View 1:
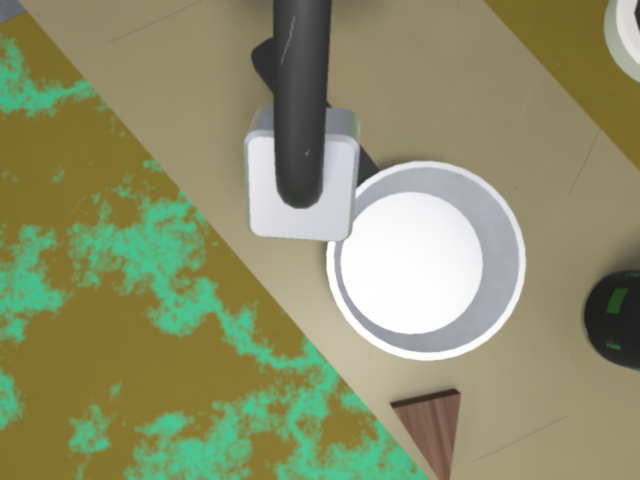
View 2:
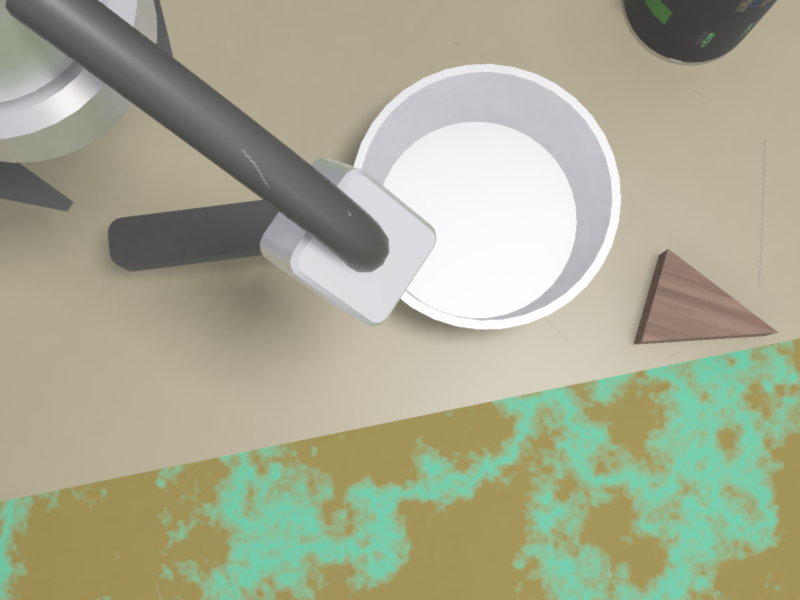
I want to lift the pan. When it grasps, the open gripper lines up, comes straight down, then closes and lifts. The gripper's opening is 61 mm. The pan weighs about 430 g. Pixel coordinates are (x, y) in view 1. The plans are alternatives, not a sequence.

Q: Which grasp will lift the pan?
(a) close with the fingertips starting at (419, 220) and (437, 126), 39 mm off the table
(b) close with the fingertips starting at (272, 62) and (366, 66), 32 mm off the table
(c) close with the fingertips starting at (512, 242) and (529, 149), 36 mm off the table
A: (a)
